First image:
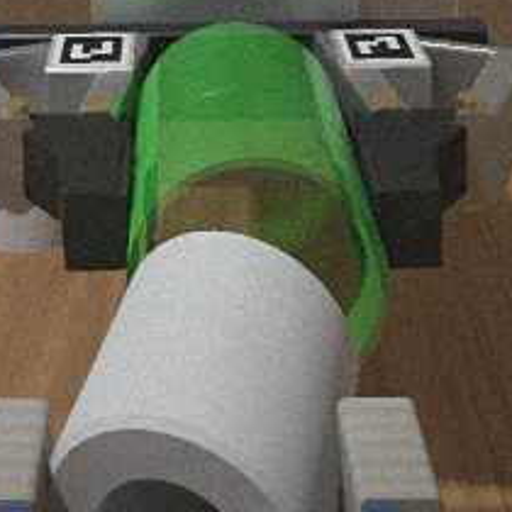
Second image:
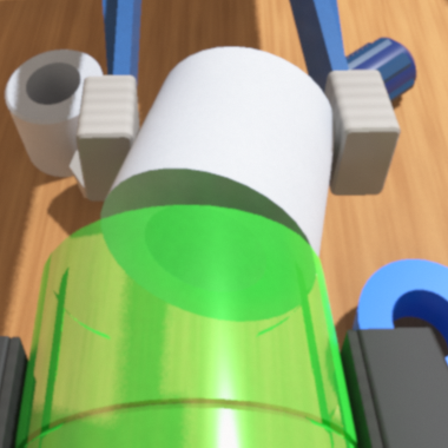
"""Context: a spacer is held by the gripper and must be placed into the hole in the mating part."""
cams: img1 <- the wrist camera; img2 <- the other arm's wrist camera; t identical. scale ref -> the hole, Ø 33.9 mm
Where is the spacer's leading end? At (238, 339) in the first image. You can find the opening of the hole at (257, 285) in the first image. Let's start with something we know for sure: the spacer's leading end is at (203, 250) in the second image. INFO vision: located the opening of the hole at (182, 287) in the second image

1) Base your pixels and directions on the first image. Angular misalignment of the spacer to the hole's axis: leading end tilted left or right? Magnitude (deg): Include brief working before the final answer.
Leading end at (238, 339)
20 mm back along its center line: (200, 465)
If it were straight, that would be at (247, 453)
The difference has a component of 49.1 px left
At about 8.09 px/mm, that's 49.1 / 8.09 = 6.1 mm
Its back end leans asin(6.1 / 20) = 18° that way, so its leading end points right
Final answer: 18 degrees right
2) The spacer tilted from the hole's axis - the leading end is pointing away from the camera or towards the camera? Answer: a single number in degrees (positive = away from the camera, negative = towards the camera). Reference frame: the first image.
-6
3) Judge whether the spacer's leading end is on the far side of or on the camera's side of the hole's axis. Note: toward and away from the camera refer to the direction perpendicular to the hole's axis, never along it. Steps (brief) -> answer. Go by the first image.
The first image: leading end at (238, 339), hole at (257, 285)
The second image: leading end at (203, 250), hole at (182, 287)
Let g be the gap along the axis, d the offset away from the first image's camera, and s the offset to the right in the first image
s ≈ -3.6 mm
In the first image it looks 6.2 mm out along the axis: 0.56 g + 0.83 d + 0.01 s = 6.2
In the second image it looks 5.2 mm out along the axis: 0.88 g - 0.47 d + 0.04 s = 5.2
Solving: g = 7.4 mm, d = 2.5 mm
Final answer: Far side
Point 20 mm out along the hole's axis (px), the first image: (269, 385)
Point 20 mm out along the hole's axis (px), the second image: (179, 171)
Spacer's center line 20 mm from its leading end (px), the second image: (232, 159)
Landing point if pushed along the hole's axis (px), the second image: (206, 297)
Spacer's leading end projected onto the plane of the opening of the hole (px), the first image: (235, 305)
